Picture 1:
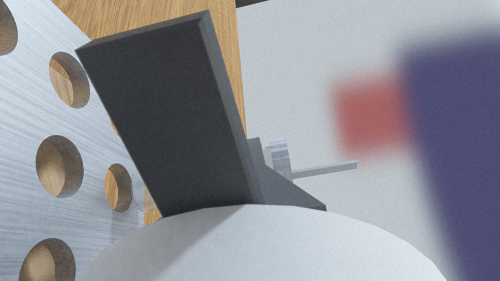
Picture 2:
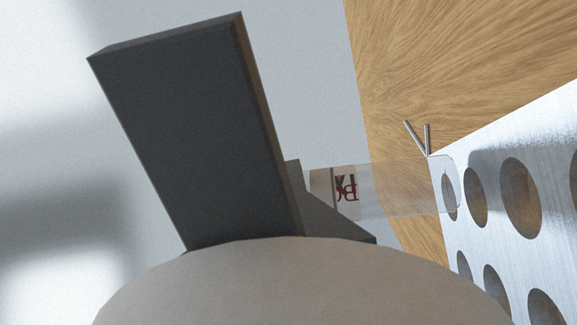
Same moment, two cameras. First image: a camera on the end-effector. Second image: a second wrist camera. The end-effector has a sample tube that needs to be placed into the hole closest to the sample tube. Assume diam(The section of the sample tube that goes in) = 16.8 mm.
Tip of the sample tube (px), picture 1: [140, 189]
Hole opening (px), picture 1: [119, 187]
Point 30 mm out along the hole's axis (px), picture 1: [200, 173]
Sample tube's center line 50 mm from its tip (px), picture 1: [276, 169]
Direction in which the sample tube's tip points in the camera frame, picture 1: [-0.98, 0.16, 0.08]
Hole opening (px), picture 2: [474, 197]
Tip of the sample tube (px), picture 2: [452, 182]
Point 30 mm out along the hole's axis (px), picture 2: [369, 213]
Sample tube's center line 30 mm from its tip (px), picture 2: [347, 193]
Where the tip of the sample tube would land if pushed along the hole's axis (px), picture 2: [471, 179]
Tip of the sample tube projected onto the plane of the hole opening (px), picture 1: [127, 191]

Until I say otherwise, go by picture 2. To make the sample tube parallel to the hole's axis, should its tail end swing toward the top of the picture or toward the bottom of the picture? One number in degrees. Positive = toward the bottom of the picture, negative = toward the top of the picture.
3

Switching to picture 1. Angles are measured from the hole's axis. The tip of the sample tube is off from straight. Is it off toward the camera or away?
toward

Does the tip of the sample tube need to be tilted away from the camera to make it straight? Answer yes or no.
yes
